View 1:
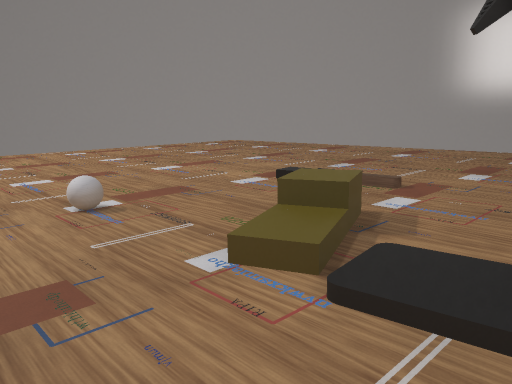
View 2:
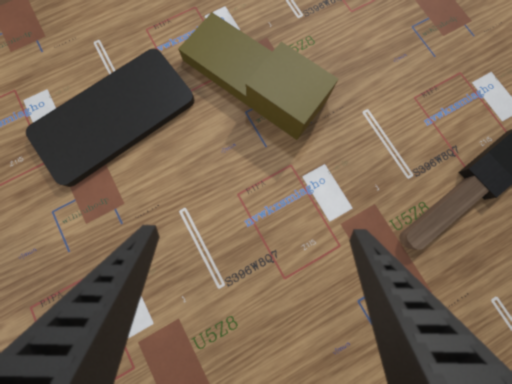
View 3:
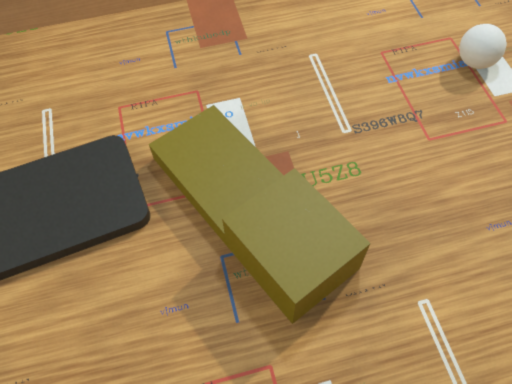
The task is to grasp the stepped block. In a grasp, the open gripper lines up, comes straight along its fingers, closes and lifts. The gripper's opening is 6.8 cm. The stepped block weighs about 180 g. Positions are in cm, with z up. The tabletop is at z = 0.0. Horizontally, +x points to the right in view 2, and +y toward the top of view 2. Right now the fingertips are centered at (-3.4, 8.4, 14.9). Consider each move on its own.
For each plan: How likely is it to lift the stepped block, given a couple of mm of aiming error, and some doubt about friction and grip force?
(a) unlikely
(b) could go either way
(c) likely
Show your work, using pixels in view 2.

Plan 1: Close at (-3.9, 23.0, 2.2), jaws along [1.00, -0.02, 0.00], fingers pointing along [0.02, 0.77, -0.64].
Open fingertips: (214, 79) and (286, 80)
Their height above the table: 2.2 cm
Way in: a finger hits the stepped block at (288, 93).
Answer: a

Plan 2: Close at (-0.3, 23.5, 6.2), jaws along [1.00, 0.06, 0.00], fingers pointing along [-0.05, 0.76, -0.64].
Open fingertips: (251, 45) and (335, 41)
Their height above the table: 6.2 cm
Way in: clear.
Between the pads: nothing. They close 2.9 cm to the side of it.
Answer: a

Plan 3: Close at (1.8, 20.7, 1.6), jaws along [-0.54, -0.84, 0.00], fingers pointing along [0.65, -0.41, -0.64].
Open fingertips: (291, 133) and (327, 78)
Their height above the table: 1.6 cm
Way in: clear.
The fingers overlap it by 3.7 cm from their tips.
Width at the pads: 5.6 cm
Once gripped, the pads press on it head-on.
Weight: about 180 g
Center of mass: (265, 79)
The pads can hold that.
Answer: c

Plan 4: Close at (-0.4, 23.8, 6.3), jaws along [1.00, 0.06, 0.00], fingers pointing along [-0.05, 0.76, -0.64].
Open fingertips: (249, 42) and (334, 38)
Their height above the table: 6.3 cm
Way in: clear.
Between the pads: nothing. They close 3.0 cm to the side of it.
Answer: a

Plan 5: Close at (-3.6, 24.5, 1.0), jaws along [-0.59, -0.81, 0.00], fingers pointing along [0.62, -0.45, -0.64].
Open fingertips: (232, 98) and (273, 49)
Their height above the table: 1.0 cm
Way in: clear.
The fingers overlap it by 1.5 cm from their tips.
Width at the pads: 5.3 cm
Once gripped, the pads press on it head-on.
Weight: about 180 g
Center of mass: (265, 79)
The pads can hold that.
Answer: c

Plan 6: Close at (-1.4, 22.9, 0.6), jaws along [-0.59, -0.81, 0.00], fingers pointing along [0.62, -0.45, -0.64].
Open fingertips: (254, 115) and (293, 66)
Their height above the table: 0.6 cm
Way in: clear.
The fingers overlap it by 2.2 cm from their tips.
Width at the pads: 5.3 cm
Once gripped, the pads press on it head-on.
Weight: about 180 g
Center of mass: (265, 79)
The pads can hold that.
Answer: c
